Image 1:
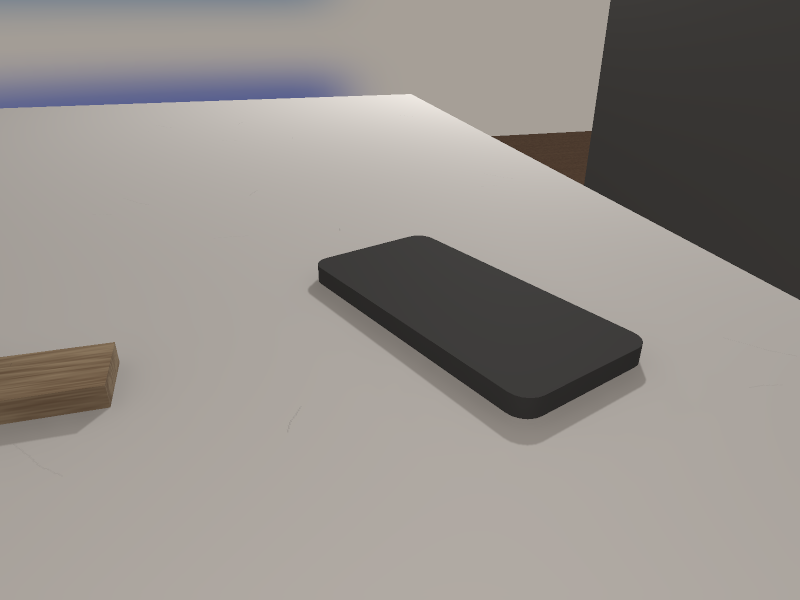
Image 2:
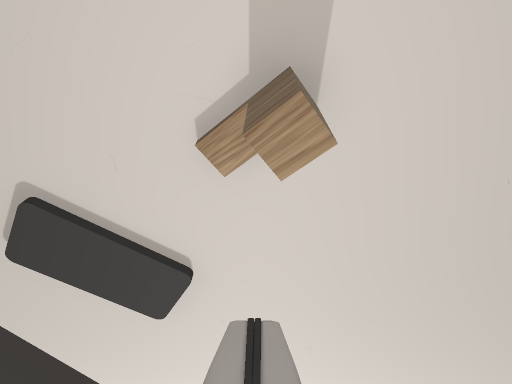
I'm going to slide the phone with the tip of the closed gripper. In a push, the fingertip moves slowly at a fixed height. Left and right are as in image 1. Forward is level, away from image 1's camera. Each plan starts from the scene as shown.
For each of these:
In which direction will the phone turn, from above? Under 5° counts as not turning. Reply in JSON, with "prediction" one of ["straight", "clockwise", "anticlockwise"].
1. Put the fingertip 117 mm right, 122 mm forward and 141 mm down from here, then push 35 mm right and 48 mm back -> {"prediction": "straight"}
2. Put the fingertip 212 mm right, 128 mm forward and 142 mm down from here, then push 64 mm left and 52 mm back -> {"prediction": "anticlockwise"}
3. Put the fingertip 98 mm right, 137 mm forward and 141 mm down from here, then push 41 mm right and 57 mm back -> {"prediction": "straight"}
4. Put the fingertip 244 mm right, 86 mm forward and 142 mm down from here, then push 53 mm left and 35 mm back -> {"prediction": "straight"}
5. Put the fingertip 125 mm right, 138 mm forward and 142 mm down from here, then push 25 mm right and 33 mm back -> {"prediction": "straight"}
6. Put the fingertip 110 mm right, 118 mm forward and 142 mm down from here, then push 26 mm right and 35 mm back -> {"prediction": "straight"}
